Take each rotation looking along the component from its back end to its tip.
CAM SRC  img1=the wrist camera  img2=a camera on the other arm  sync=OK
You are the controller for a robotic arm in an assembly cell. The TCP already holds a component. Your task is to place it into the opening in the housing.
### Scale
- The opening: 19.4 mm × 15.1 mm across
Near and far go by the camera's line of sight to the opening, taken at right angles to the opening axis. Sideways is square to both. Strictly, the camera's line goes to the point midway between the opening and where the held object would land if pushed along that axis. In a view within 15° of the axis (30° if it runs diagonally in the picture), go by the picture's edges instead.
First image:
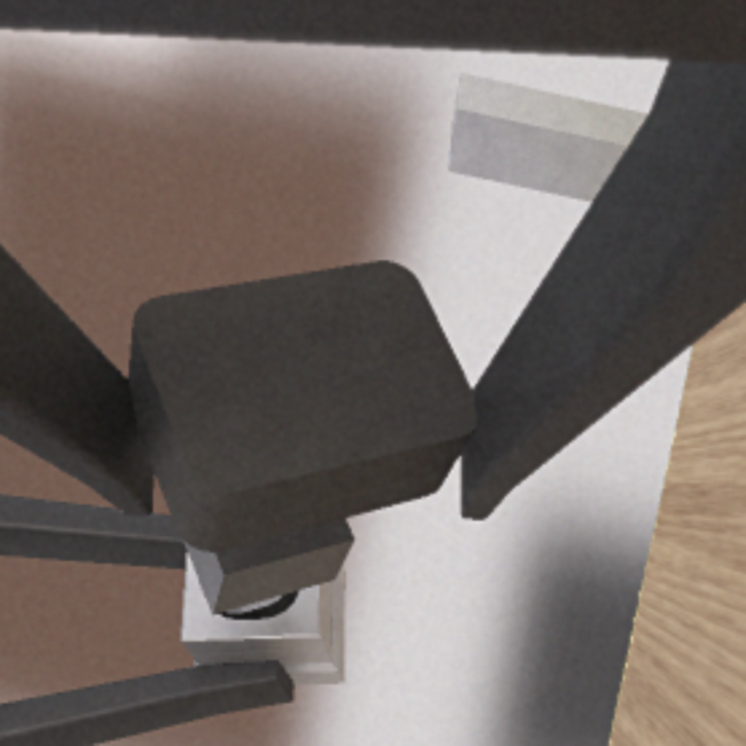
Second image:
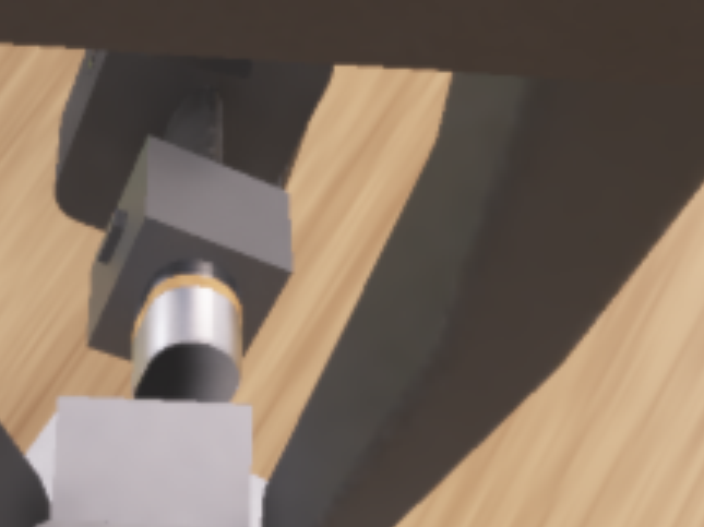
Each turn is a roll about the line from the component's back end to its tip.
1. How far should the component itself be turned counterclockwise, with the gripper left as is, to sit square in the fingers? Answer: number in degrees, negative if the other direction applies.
-23
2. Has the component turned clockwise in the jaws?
No
